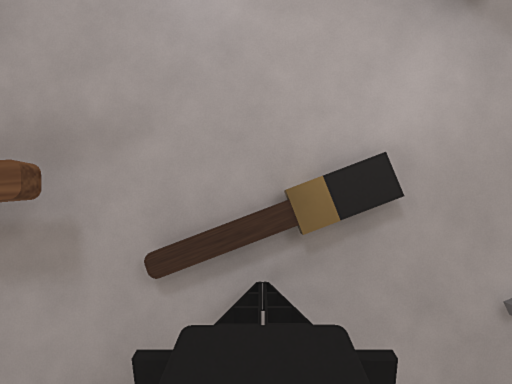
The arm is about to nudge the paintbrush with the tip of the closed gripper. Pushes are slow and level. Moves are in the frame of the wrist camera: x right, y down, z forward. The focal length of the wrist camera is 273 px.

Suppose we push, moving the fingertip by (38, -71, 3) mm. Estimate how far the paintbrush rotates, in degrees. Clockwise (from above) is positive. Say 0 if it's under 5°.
-13
